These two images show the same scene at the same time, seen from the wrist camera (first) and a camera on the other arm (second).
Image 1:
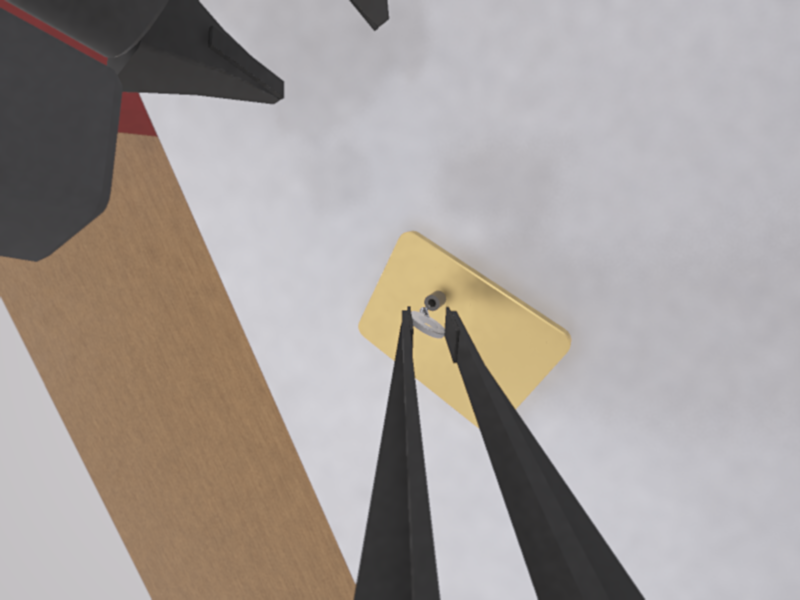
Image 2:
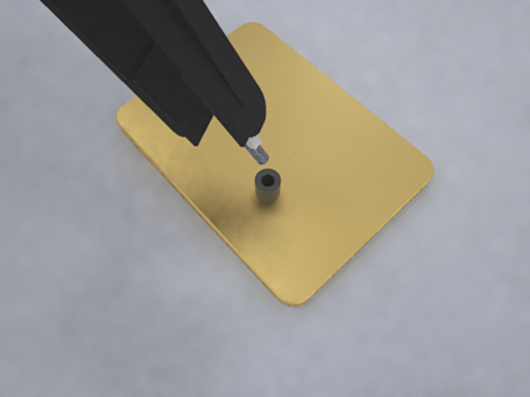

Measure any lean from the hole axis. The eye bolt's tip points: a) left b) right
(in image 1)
a
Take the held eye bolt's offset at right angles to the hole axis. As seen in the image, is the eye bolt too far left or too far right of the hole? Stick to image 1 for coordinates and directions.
Too far right
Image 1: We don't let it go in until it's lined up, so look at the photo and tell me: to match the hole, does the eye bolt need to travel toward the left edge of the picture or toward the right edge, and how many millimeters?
Toward the left edge, 1.3 mm
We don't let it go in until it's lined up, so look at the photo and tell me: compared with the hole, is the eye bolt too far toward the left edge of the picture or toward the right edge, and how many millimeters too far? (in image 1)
Toward the right edge, 1.3 mm
